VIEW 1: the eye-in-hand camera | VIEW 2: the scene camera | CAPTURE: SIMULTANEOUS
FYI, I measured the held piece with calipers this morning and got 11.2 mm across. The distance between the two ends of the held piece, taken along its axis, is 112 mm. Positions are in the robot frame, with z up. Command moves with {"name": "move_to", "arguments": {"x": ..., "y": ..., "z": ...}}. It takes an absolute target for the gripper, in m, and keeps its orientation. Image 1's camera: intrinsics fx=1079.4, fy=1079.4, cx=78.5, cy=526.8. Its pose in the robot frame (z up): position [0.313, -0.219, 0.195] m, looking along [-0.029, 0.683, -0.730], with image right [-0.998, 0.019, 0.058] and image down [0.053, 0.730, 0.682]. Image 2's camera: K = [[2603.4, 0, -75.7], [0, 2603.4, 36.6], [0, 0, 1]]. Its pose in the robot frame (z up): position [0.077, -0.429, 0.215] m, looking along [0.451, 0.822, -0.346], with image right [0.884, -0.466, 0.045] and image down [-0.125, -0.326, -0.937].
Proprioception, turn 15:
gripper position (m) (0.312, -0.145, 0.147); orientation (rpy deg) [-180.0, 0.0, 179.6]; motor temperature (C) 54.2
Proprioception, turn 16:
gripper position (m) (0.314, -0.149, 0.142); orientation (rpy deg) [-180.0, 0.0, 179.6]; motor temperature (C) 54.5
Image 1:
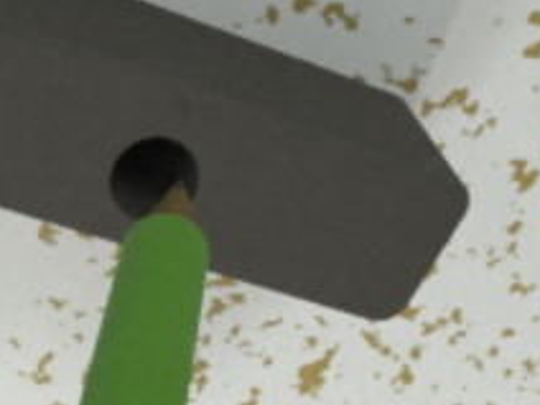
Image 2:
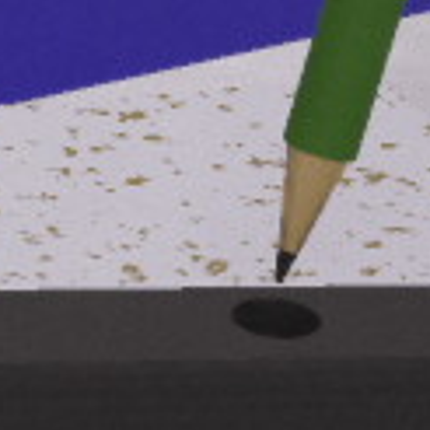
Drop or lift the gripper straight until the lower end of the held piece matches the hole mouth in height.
{"name": "move_to", "arguments": {"x": 0.314, "y": -0.149, "z": 0.134}}
